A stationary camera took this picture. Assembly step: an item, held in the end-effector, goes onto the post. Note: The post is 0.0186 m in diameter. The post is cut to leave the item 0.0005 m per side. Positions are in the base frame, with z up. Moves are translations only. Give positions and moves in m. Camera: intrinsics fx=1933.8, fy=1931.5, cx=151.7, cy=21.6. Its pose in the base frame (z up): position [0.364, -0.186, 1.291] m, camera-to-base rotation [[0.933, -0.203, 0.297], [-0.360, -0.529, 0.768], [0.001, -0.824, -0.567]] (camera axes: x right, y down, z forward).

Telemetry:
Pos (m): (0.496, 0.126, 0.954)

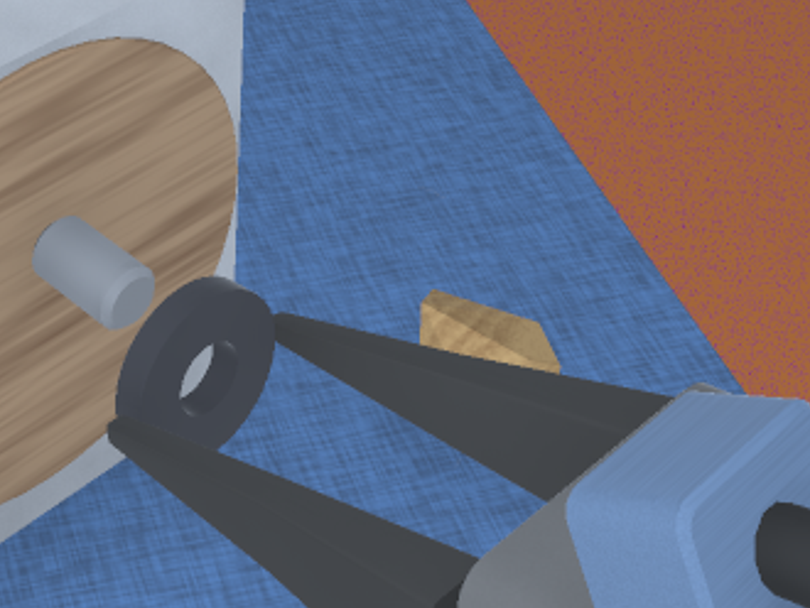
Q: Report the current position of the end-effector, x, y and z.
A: (0.496, 0.126, 0.954)
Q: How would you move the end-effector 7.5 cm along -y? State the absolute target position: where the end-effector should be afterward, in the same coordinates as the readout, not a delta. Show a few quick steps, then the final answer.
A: Now at (0.496, 0.126, 0.954)
Move by (0.000, -0.075, 0.000)
x: 0.496 + 0.000 = 0.496
y: 0.126 - 0.075 = 0.051
z: 0.954 + 0.000 = 0.954
Answer: (0.496, 0.051, 0.954)
